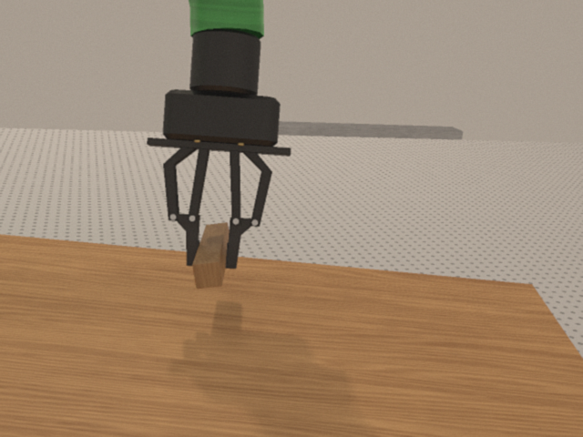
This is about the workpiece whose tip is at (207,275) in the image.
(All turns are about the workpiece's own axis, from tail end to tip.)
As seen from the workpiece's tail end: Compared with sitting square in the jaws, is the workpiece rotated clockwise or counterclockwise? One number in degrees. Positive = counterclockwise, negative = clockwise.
-11

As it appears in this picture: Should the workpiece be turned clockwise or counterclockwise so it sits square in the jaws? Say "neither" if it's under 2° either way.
Clockwise

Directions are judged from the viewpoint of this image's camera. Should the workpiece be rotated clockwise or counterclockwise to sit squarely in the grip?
Clockwise

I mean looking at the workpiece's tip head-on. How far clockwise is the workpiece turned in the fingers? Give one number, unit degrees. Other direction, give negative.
-11
